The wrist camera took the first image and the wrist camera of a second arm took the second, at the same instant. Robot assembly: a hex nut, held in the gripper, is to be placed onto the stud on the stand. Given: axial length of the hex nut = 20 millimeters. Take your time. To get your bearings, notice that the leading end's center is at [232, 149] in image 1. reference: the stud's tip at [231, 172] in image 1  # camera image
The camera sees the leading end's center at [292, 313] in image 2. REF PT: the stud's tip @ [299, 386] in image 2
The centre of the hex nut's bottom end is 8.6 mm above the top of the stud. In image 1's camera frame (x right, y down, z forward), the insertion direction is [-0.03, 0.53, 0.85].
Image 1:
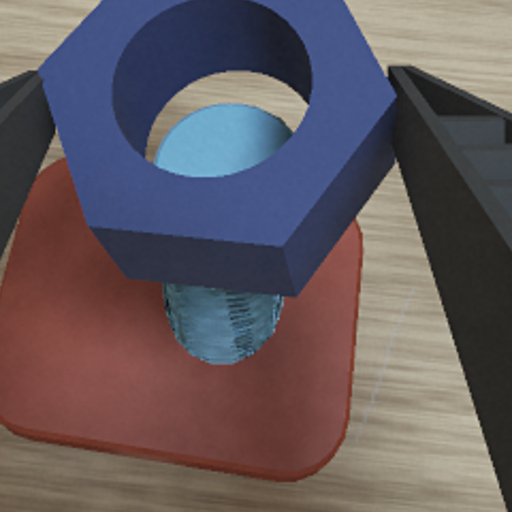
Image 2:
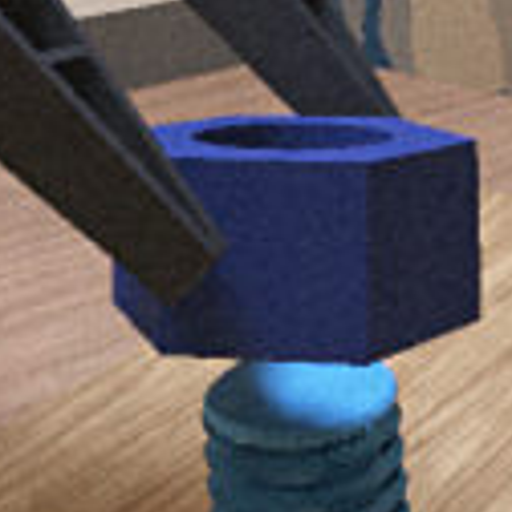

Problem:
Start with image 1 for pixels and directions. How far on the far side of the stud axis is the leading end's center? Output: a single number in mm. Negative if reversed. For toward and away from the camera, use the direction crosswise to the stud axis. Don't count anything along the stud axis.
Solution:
0.0
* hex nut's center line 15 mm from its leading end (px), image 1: [217, 101]
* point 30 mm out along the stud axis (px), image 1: [237, 78]
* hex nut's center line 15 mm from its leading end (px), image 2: [292, 181]
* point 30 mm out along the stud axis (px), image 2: [276, 131]
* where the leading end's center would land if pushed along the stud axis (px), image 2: [299, 386]
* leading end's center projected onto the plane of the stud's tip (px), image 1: [231, 173]

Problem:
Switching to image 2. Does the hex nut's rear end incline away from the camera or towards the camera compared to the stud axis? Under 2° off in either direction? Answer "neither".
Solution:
away

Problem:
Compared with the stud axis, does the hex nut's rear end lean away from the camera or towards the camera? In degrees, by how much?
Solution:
7° away
